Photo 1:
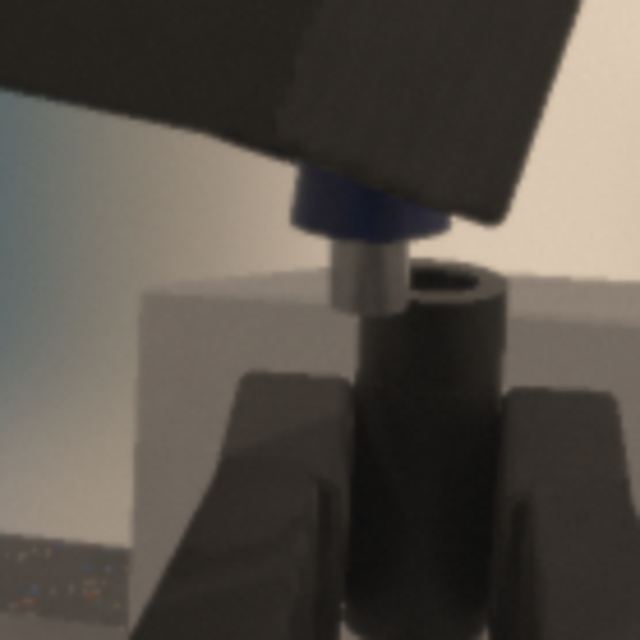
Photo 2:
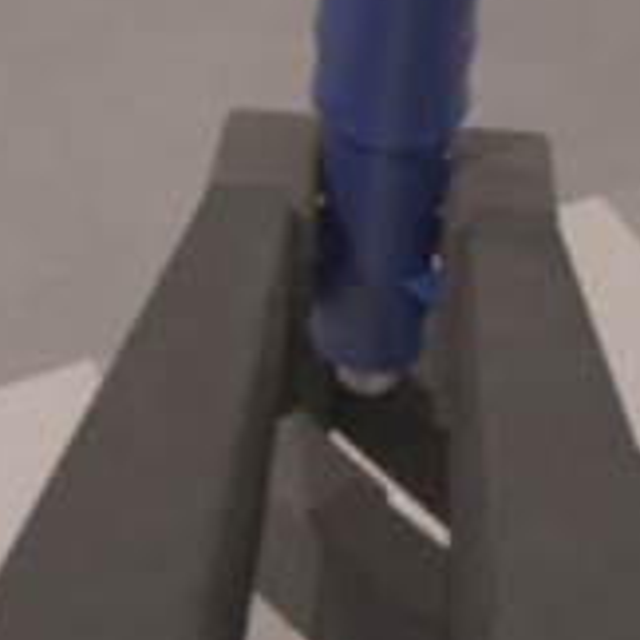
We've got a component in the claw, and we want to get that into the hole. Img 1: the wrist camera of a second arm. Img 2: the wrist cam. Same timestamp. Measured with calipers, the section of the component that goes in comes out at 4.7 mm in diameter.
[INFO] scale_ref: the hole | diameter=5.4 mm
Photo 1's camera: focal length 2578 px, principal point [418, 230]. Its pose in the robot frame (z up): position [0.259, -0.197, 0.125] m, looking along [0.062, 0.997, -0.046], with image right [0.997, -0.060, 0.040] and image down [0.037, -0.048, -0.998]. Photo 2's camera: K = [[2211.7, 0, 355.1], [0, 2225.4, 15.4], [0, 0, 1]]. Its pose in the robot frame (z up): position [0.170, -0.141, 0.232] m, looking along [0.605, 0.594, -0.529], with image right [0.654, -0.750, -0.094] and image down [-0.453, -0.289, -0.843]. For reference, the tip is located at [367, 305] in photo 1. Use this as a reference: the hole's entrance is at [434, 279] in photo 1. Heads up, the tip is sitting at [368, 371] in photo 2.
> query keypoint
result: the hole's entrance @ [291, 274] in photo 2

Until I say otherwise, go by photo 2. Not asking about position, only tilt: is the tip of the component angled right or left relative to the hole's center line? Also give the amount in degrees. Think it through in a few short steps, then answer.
Tip at [368, 371]
30 mm back along its center line: [390, 94]
If it were straight, that would be at [401, 96]
The difference has a component of 10.9 px left
At about 13.92 px/mm, that's 10.9 / 13.92 = 0.8 mm
Its back end leans asin(0.8 / 30) = 2° that way, so its tip points right
Answer: right, 2°
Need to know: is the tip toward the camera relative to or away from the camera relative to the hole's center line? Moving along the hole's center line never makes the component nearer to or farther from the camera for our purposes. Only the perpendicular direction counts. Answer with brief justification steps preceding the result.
Photo 2: tip at [368, 371], hole at [291, 274]
Photo 1: tip at [367, 305], hole at [434, 279]
Let g be the gap along the axis, d the offset away from photo 2's camera, and s the offset to the right in photo 2
s ≈ 7.1 mm
In photo 2 it looks -7.2 mm out along the axis: 0.68 g + 0.73 d - 0.02 s = -7.2
In photo 1 it looks -1.8 mm out along the axis: 0.96 g + 0.19 d - 0.21 s = -1.8
Solving: g = 2.0 mm, d = -11.5 mm
Answer: toward
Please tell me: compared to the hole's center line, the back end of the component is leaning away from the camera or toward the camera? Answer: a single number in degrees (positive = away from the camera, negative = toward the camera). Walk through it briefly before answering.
If it were straight, the component would be seen about 41° from end-on
It's seen about 41° from end-on
Its back end leans 41 - 41 = 0°
Answer: 0
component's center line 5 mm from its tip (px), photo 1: [370, 224]
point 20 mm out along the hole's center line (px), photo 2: [306, 101]
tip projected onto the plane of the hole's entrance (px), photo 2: [366, 386]
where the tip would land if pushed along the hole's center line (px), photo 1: [366, 337]
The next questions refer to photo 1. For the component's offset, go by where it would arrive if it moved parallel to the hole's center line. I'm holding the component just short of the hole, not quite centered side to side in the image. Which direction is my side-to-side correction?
Rightward.
